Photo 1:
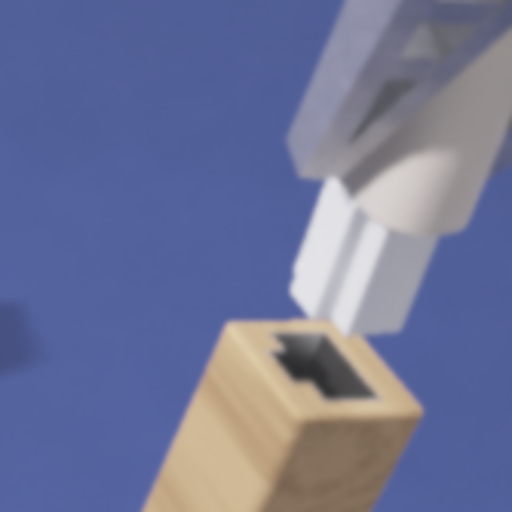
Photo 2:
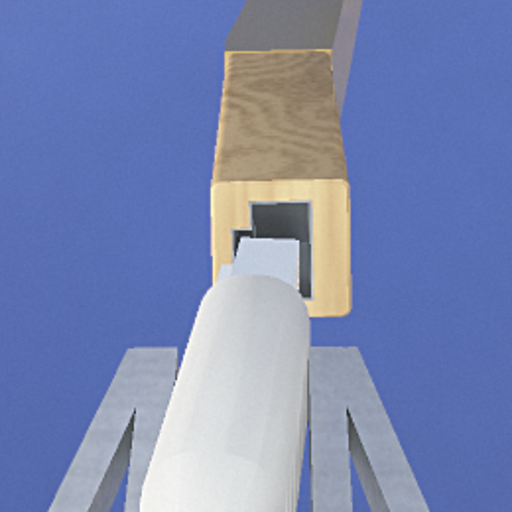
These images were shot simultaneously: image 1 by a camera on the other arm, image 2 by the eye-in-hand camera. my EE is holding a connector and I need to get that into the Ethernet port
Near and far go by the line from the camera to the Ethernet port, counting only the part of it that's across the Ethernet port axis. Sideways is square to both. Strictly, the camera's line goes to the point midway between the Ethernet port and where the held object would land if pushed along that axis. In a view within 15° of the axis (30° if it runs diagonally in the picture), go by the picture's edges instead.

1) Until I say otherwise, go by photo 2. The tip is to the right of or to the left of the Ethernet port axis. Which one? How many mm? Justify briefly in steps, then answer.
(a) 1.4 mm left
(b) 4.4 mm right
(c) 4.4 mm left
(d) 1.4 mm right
Tip at (270, 286), Ethernet port at (281, 251)
Gap along the axis ≈ 8.7 mm
Pushed straight in, it lands at (270, 251)
Its miss has a component of 11.2 px left
Scale that way ≈ 8.29 px/mm
Offset = 11.2 / 8.29 = 1.4 mm
Final answer: a
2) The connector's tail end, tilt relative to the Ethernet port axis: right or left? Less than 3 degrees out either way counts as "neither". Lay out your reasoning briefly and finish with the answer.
Tip at (270, 286)
30 mm back along its center line: (235, 449)
If it were straight, that would be at (269, 447)
The difference has a component of 33.9 px left
At about 11.1 px/mm, that's 33.9 / 11.1 = 3.1 mm
Its tail end leans asin(3.1 / 30) = 6° that way, so its tip points right
Final answer: Left
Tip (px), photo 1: (345, 303)
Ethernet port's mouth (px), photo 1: (324, 366)
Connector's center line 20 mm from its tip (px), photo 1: (405, 147)
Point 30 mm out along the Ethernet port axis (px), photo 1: (437, 135)
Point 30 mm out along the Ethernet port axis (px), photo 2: (283, 392)
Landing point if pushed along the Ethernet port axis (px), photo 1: (314, 366)
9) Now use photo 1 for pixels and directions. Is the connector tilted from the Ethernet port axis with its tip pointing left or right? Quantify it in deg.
Right, 4 degrees
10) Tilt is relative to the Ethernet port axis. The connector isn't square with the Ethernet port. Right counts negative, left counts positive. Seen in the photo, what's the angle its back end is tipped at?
4°
